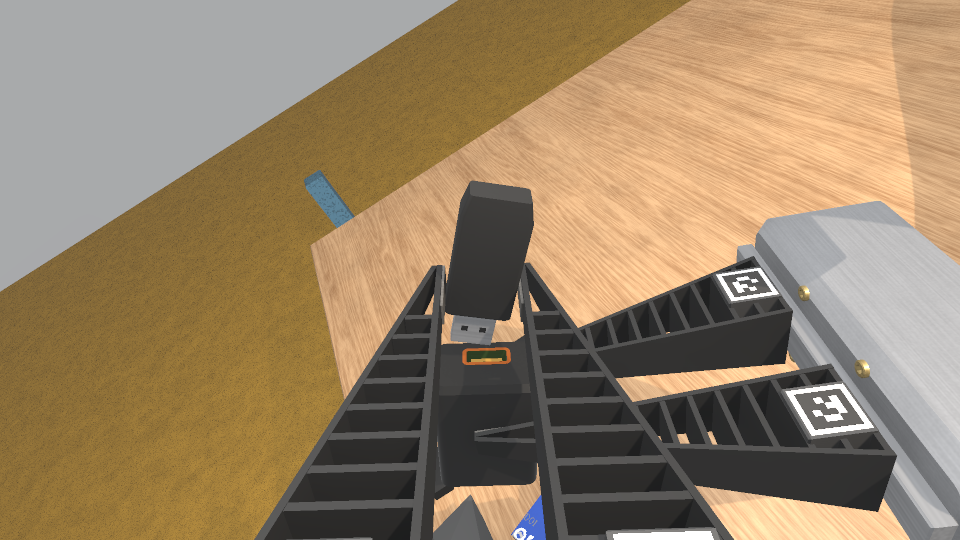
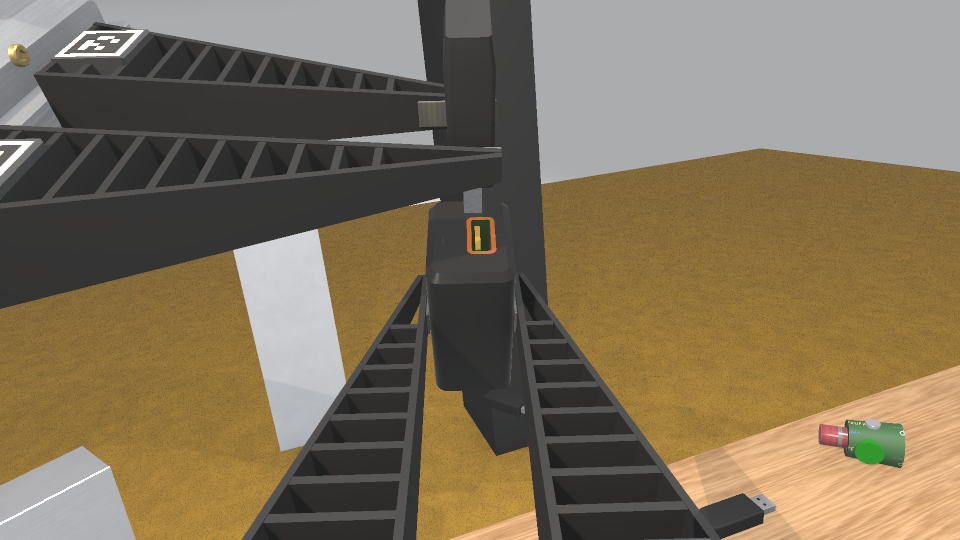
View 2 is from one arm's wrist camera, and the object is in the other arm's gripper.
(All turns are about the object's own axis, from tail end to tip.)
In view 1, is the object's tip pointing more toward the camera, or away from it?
away
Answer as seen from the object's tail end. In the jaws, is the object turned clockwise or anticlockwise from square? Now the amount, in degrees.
0°
